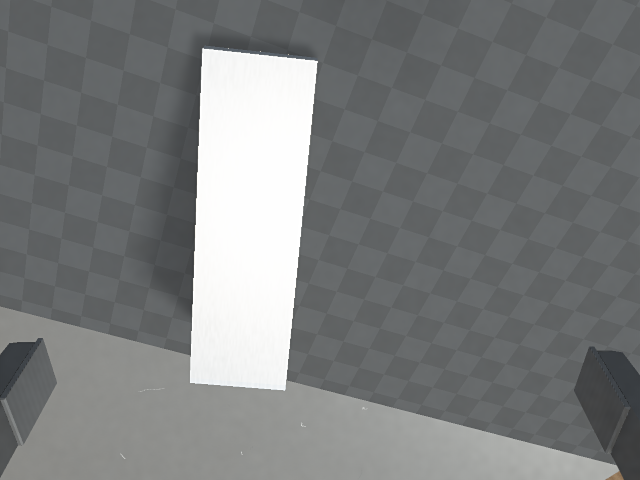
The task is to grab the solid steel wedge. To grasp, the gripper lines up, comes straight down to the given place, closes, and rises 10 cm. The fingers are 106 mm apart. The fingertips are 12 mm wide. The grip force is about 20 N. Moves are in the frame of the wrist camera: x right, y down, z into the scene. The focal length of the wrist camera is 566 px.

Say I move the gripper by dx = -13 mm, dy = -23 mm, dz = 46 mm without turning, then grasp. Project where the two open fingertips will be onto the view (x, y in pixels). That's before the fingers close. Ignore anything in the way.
(80, 245) and (457, 251)

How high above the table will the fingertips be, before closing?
5 mm

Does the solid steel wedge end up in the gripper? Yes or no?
Yes
